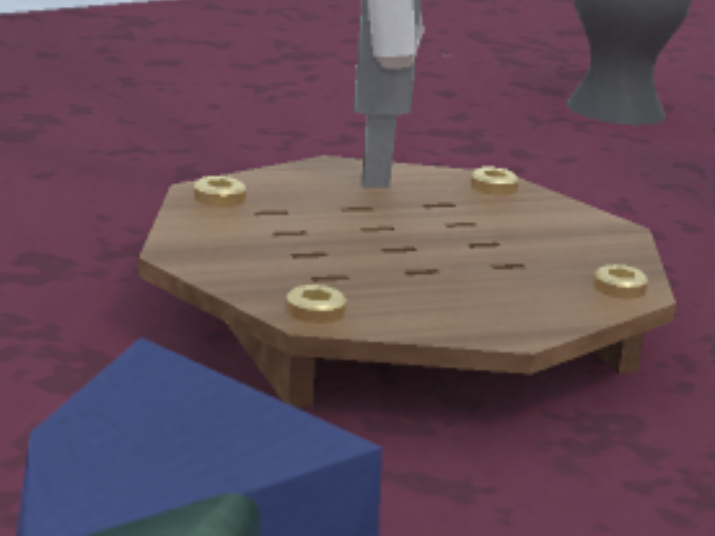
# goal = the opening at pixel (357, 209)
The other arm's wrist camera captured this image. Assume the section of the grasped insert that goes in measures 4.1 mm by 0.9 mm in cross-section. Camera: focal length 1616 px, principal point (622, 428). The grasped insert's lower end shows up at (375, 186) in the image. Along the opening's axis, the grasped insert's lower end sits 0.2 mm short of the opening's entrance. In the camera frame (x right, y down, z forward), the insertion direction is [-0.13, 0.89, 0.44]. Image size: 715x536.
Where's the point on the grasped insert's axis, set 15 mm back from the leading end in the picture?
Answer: (384, 86)
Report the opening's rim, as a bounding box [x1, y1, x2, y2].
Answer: [339, 206, 374, 211]
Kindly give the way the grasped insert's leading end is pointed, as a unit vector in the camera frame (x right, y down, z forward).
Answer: [-0.16, 0.87, 0.48]
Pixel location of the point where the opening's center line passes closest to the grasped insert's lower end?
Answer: (357, 208)
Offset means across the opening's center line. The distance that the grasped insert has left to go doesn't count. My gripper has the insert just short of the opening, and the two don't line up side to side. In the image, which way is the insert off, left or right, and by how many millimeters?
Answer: Right, 2.3 mm
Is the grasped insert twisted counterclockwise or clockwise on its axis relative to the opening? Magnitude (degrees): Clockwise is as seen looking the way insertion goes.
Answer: Hard to tell from this view: probably between 29° clockwise and 13° counterclockwise. A closer look or another angle would help.
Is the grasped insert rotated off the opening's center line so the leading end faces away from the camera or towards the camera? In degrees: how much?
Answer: Away, 3°
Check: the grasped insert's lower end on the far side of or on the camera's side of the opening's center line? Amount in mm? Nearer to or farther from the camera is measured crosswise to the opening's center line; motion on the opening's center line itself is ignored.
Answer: Far side, 9.9 mm
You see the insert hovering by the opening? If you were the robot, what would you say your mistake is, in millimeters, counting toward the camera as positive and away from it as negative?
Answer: -9.9 mm
